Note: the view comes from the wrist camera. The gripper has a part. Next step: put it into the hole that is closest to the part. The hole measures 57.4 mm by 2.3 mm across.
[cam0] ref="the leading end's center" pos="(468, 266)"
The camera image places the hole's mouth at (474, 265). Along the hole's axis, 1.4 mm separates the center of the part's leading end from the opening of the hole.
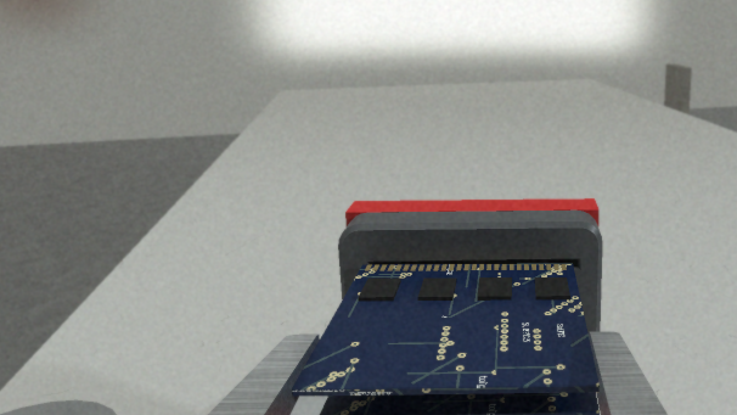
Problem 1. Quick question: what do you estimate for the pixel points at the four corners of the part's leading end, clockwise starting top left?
(365, 264), (569, 263), (569, 268), (366, 269)

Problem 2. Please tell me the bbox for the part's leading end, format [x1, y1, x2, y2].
[365, 263, 569, 269]

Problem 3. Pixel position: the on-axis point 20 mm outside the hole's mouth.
(468, 303)

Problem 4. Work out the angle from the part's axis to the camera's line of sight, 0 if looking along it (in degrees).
26

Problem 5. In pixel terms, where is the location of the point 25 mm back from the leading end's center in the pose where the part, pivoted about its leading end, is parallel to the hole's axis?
(460, 316)

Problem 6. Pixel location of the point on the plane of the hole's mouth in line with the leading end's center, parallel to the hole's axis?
(468, 264)

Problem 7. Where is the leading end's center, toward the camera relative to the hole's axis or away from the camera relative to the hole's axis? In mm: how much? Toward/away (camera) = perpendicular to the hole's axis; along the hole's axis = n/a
0.3 mm toward

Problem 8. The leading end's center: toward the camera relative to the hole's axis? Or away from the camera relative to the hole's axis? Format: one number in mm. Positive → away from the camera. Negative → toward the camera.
-0.3

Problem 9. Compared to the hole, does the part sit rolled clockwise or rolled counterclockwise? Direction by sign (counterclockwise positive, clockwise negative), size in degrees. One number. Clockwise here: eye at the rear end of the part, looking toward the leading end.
-1
